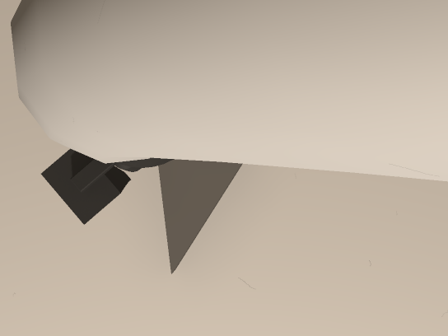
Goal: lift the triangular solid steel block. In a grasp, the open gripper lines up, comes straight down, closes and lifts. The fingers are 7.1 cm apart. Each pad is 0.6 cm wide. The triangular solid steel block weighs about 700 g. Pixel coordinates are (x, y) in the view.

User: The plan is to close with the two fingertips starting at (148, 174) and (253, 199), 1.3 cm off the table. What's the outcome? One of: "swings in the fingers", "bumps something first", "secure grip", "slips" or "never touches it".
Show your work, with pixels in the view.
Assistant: Way in: clear.
The fingers overlap it by 2.0 cm from their tips.
Width at the pads: 4.4 cm
Once gripped, the pads press on it about 20° from head-on.
Weight: about 700 g
Center of mass: (193, 182), 0.2 cm horizontally from the middle of where it's gripped
The pads can hold that.
Answer: secure grip
